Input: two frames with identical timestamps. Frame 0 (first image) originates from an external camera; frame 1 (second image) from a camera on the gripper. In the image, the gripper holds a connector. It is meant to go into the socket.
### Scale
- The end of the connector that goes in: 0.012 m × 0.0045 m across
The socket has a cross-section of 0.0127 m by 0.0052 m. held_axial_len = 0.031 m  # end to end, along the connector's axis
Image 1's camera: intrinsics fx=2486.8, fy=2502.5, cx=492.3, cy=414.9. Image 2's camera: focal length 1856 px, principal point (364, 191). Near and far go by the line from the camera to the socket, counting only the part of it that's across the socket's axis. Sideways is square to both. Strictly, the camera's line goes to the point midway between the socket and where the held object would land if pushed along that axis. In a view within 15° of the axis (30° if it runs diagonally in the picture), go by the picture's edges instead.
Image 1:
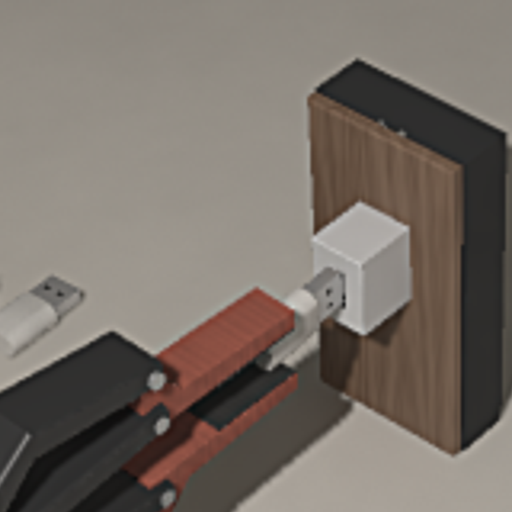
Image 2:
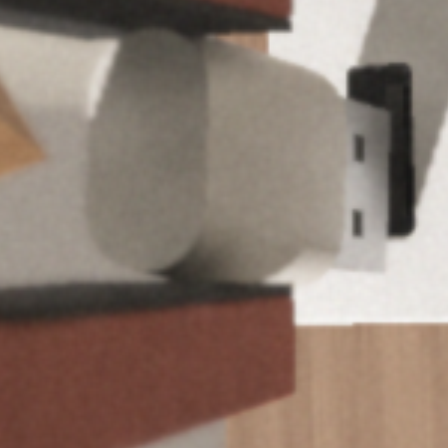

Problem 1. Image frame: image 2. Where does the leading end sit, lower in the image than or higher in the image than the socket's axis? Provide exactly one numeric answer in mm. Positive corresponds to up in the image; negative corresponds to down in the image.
-3
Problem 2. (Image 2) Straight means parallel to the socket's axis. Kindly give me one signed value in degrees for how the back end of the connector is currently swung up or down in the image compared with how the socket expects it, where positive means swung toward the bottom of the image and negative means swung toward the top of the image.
-4°
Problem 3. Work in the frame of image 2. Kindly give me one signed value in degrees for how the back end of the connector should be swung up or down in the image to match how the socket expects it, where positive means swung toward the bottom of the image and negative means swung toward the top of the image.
+4°
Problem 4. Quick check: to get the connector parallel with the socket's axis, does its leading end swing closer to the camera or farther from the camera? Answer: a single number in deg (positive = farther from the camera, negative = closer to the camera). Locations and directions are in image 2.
1
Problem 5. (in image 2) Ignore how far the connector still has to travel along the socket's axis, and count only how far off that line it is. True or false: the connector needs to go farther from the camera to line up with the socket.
False
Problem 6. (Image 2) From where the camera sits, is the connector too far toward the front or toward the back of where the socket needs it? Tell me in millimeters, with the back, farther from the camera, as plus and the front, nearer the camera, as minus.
+1 mm
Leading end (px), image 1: (336, 283)
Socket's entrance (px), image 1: (337, 287)
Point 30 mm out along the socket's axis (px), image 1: (263, 344)
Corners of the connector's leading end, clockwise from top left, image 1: (328, 263), (341, 270), (344, 302), (331, 295)
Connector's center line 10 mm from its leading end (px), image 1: (312, 304)
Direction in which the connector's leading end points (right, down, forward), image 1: [0.61, -0.59, 0.53]
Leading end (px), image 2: (361, 193)
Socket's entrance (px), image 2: (380, 150)
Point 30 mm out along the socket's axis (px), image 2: (191, 136)
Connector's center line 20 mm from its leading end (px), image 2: (236, 167)
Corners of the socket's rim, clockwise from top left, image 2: (345, 66), (411, 61), (416, 235), (350, 237)
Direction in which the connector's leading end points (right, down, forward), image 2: [0.39, 0.08, 0.92]
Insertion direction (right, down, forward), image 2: [0.38, 0.01, 0.93]
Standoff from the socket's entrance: 1 mm
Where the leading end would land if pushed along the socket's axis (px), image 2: (368, 193)
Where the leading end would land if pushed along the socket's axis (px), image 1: (340, 280)
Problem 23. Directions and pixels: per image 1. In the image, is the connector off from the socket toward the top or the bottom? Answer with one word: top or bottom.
top
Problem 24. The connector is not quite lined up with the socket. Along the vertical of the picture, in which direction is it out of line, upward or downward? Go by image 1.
Upward
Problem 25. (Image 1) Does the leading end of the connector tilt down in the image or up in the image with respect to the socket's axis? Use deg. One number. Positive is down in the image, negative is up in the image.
-3
